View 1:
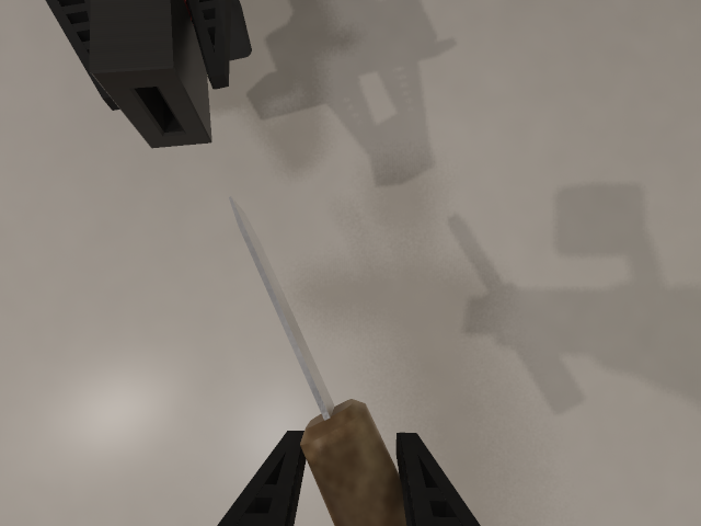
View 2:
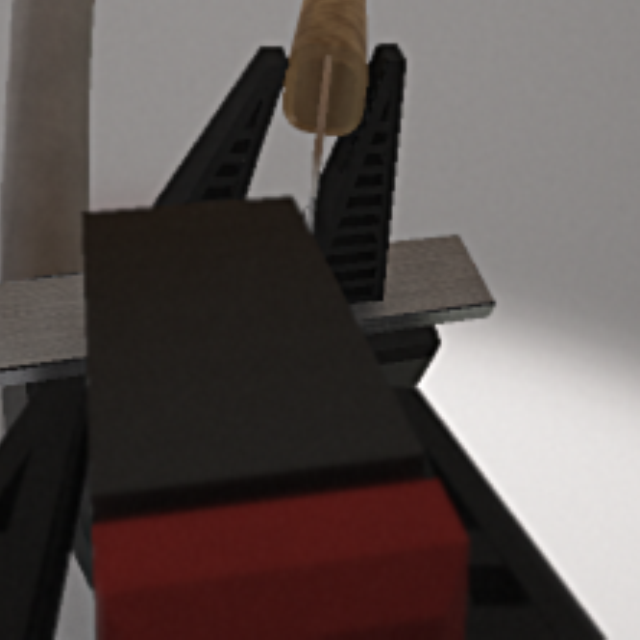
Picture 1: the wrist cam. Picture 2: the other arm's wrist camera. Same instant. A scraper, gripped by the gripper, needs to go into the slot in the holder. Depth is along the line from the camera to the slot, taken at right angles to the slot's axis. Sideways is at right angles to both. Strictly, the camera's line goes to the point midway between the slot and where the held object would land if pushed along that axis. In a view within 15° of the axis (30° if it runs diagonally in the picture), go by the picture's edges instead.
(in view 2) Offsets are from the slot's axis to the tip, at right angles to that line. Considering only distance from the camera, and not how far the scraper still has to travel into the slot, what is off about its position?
It is too far from the camera
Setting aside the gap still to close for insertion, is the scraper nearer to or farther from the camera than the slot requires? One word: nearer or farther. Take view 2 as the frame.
farther
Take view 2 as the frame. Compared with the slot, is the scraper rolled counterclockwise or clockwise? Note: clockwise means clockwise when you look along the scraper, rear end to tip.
Counterclockwise
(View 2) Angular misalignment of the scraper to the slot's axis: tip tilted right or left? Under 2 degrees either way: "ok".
Left
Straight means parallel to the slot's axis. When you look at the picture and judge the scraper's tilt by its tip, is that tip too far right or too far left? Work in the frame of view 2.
The tip is too far left.
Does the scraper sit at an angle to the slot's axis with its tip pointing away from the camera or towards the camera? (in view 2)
Towards
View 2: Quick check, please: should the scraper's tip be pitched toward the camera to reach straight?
No
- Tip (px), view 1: (236, 204)
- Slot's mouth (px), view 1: (160, 113)
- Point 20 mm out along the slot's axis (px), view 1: (163, 186)
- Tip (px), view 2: (307, 233)
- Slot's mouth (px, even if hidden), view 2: (190, 365)
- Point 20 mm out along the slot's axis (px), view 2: (165, 245)
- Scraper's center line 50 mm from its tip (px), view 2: (324, 91)
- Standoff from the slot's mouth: 29 mm
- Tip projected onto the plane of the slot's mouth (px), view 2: (389, 396)
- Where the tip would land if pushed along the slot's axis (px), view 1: (227, 94)
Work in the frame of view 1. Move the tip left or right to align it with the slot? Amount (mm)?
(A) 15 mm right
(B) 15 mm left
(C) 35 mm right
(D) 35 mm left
B
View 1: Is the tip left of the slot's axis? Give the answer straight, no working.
No
